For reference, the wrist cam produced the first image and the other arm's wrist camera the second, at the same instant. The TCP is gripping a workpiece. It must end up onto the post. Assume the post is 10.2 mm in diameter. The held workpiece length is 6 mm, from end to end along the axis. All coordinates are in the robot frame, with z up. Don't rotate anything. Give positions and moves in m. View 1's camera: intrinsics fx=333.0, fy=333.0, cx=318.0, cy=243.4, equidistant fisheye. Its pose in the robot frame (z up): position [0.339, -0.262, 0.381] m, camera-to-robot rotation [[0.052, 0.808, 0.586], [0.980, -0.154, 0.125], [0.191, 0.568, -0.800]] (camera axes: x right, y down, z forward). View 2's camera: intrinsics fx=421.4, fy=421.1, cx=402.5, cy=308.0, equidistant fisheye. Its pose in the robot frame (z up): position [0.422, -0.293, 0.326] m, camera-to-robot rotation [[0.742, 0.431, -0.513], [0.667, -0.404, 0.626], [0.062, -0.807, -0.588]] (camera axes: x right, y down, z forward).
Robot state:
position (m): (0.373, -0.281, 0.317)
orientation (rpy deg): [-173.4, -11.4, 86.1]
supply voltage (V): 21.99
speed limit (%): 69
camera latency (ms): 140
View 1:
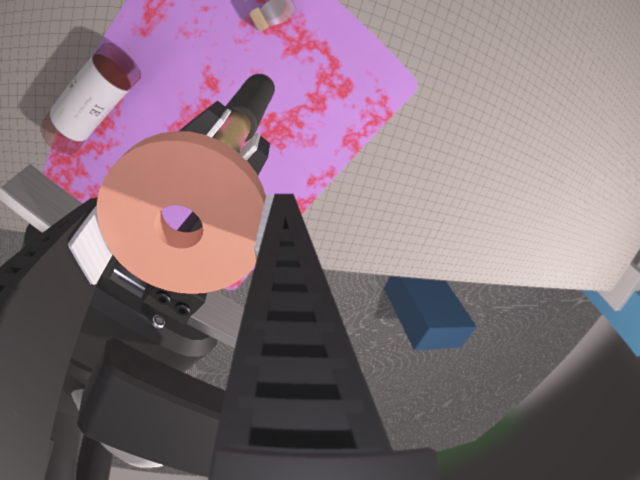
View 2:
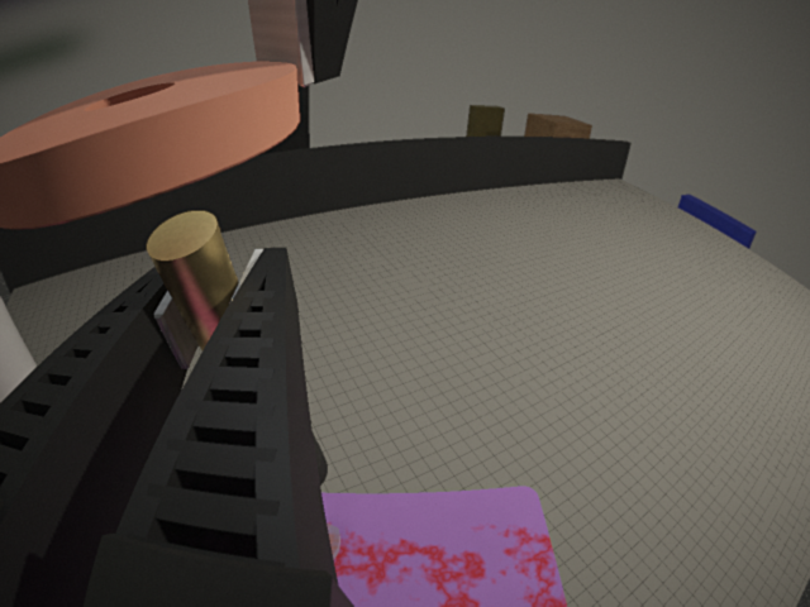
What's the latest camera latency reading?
140 ms
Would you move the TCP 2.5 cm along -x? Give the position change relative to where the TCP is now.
(-0.025, 0.000, 0.000)
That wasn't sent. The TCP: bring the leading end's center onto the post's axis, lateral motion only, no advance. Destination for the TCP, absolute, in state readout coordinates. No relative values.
(0.373, -0.280, 0.317)
